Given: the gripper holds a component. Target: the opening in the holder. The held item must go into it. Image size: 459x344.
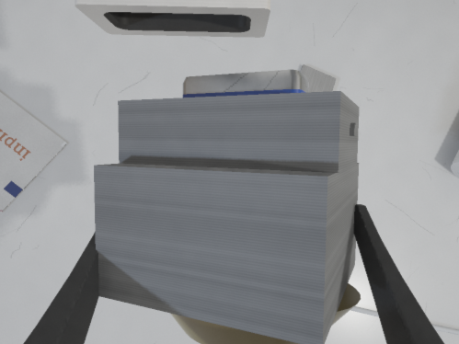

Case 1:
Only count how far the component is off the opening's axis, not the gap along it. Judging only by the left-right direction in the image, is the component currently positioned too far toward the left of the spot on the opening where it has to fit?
No

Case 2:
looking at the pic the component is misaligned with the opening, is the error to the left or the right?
to the right

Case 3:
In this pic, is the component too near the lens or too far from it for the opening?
Too far
